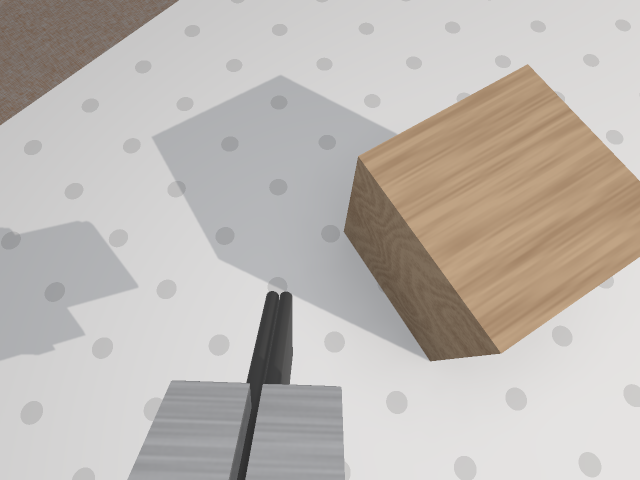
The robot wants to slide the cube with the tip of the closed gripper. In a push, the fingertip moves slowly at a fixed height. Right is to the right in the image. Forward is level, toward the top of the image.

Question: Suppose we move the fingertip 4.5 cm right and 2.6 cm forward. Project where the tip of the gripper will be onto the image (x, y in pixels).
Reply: (441, 235)

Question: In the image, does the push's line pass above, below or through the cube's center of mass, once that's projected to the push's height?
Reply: Through it

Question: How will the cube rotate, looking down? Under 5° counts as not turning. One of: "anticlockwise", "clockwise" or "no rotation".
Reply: no rotation

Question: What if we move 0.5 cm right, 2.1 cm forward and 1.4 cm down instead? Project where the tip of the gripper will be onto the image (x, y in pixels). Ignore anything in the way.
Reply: (302, 263)

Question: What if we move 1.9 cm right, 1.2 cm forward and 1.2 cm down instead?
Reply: (347, 290)

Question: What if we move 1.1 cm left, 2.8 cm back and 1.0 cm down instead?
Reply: (238, 438)

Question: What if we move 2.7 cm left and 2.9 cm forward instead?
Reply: (188, 224)
